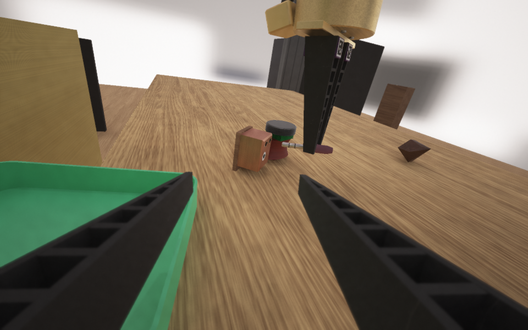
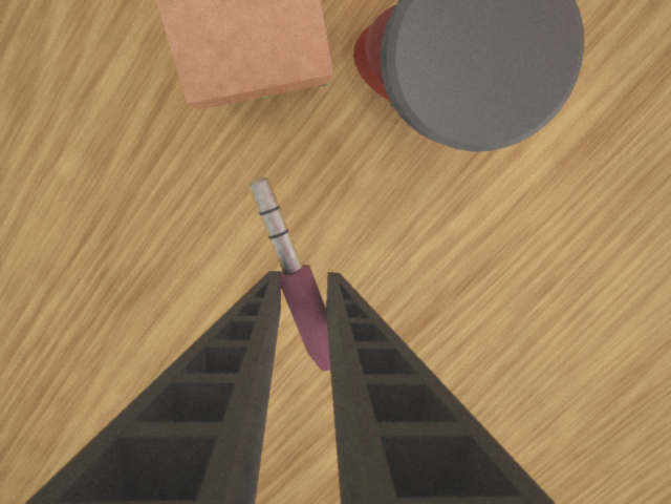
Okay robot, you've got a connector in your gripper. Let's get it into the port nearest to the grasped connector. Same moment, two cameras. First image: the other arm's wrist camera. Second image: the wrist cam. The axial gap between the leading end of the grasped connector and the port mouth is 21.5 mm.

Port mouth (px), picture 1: x=266, y=144
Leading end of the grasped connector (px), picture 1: x=281, y=144
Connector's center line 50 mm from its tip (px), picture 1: x=321, y=149
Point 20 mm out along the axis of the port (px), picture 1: x=280, y=148
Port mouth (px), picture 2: x=240, y=101
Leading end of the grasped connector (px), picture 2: x=257, y=179
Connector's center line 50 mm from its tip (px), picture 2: x=315, y=328
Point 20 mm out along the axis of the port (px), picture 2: x=258, y=170
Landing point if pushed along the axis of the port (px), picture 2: x=237, y=101
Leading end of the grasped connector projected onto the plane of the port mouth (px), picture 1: x=266, y=140

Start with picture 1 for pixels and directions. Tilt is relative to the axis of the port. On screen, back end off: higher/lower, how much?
Higher, 8.0°

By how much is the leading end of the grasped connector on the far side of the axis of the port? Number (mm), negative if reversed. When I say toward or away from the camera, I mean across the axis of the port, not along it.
-2.1

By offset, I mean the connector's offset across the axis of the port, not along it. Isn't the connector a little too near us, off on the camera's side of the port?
Yes

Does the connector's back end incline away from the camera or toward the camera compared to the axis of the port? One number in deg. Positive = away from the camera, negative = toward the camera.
+5.6

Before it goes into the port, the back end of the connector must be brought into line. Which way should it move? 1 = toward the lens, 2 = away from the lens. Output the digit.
1

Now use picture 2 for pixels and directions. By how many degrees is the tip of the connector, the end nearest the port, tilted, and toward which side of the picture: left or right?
7.1° to the left
